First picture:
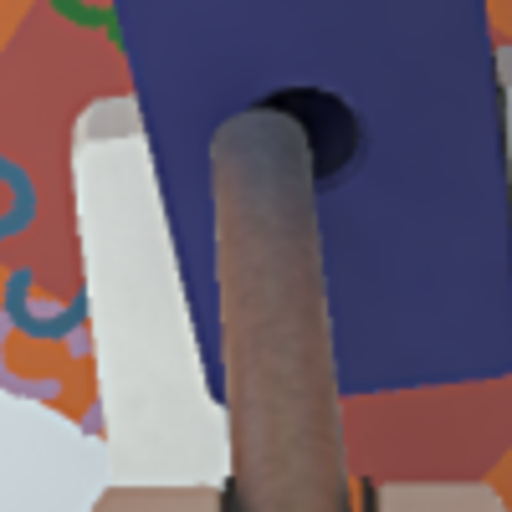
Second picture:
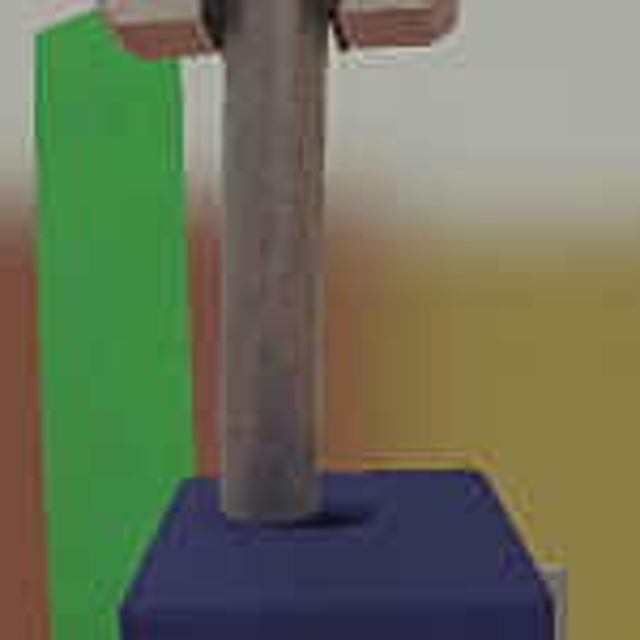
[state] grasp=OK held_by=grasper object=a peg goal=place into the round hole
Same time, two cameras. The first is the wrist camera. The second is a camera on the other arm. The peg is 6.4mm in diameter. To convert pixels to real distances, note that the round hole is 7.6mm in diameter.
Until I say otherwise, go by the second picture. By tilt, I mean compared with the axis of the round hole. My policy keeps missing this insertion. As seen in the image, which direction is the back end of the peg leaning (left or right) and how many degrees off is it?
Right, 3 degrees
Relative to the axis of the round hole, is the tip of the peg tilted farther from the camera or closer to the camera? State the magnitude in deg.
Farther, 7°
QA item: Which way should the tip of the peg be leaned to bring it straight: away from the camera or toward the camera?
The tip should be leaned 7° toward the camera.
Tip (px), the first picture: [259, 148]
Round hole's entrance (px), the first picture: [303, 140]
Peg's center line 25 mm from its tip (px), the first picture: [284, 427]
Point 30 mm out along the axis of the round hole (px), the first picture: [307, 444]
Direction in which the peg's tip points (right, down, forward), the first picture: [-0.08, -0.75, 0.66]
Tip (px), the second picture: [268, 507]
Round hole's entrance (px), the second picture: [312, 514]
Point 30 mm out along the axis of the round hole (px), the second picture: [299, 57]
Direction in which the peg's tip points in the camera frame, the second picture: [-0.03, 0.92, 0.38]
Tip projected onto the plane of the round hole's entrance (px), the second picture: [269, 515]
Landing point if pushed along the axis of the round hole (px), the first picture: [259, 143]
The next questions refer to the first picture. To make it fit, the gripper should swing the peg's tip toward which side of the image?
Right
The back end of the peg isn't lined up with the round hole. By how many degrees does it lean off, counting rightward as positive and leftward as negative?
+4°
